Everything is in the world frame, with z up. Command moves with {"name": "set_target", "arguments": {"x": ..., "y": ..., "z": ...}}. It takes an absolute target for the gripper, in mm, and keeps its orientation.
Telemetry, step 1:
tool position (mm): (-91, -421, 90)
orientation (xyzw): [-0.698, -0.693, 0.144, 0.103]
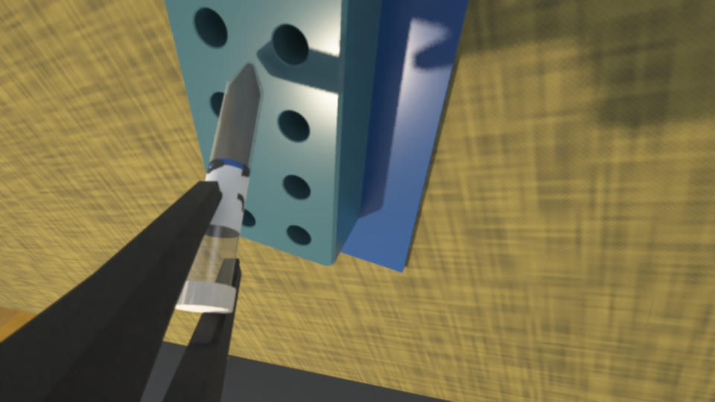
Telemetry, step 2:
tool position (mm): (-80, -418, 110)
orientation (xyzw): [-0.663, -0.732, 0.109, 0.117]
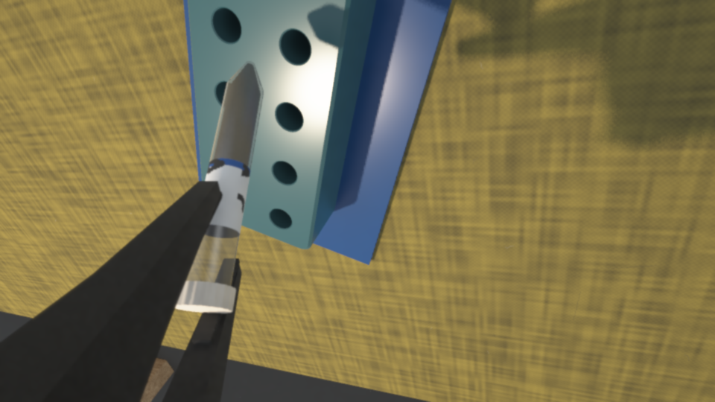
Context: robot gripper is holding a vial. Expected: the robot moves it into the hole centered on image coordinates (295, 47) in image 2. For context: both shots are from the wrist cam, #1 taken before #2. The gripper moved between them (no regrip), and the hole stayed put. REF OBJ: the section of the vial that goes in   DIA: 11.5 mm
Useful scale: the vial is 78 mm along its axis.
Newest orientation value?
[-0.663, -0.732, 0.109, 0.117]
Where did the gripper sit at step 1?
(-91, -421, 90)
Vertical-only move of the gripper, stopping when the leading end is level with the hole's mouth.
{"name": "set_target", "arguments": {"x": -80, "y": -418, "z": 84}}
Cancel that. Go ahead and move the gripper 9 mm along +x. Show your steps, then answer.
Now at (-80, -418, 110)
Move by (9, 0, 0)
x: -80 + 9 = -71
y: -418 + 0 = -418
z: 110 + 0 = 110
Final answer: {"name": "set_target", "arguments": {"x": -71, "y": -418, "z": 110}}
